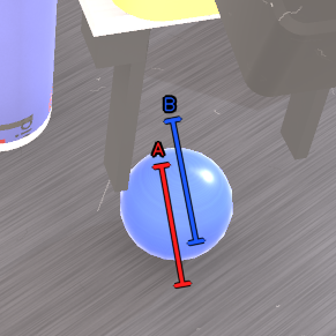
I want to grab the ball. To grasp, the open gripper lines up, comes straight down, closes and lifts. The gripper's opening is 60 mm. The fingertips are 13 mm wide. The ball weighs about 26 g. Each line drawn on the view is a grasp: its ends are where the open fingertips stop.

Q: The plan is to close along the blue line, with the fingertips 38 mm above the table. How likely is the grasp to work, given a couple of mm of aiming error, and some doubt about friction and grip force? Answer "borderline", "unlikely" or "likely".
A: unlikely
